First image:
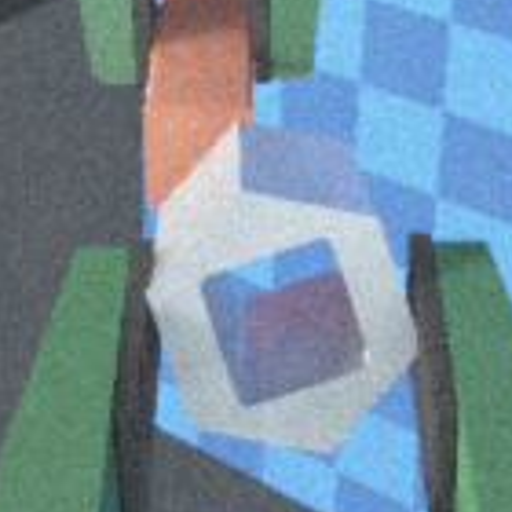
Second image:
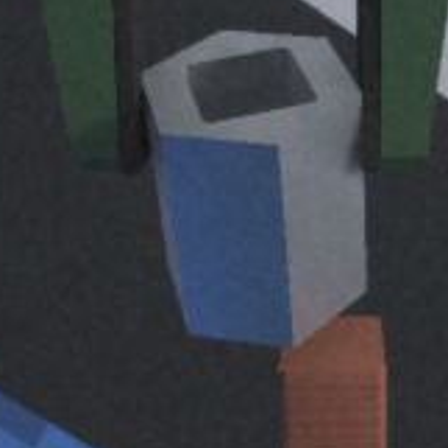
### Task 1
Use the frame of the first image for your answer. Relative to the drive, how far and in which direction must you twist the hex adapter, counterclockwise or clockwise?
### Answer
Twist it 17° clockwise.
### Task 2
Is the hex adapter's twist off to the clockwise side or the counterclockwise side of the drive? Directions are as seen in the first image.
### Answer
counterclockwise
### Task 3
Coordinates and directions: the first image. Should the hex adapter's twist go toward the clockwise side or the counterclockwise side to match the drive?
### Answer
clockwise
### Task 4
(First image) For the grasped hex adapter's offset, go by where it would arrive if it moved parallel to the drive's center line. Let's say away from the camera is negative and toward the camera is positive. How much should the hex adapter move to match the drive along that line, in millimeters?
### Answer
+5.5 mm
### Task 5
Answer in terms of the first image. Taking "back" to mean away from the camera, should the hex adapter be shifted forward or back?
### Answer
forward
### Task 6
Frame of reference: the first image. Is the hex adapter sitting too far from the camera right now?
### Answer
Yes
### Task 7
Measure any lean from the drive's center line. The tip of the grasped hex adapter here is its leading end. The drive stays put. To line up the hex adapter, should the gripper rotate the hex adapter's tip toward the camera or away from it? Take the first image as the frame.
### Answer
Rotate the tip 14° toward the camera.
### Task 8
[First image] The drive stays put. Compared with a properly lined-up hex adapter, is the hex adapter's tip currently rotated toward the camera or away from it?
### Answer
The tip is rotated 14° away from the camera.
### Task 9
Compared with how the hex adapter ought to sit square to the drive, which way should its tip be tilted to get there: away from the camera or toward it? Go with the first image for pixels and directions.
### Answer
Toward it
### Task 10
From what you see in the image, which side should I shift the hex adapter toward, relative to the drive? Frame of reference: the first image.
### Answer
The left
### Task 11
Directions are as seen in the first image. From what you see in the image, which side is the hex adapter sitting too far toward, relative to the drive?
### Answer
The right
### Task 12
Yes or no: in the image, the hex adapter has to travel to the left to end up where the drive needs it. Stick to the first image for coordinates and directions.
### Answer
Yes
